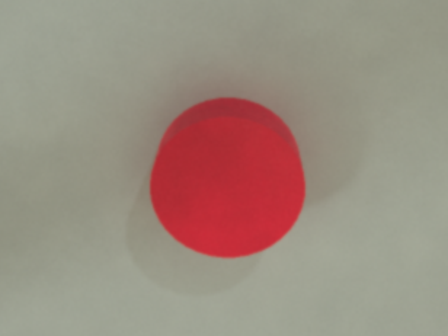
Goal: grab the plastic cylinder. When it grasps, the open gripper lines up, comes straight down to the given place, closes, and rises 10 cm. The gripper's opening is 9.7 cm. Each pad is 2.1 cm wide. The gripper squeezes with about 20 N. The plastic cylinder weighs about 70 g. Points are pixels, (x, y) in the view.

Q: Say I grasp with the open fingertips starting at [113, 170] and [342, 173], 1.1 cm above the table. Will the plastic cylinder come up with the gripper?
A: Yes
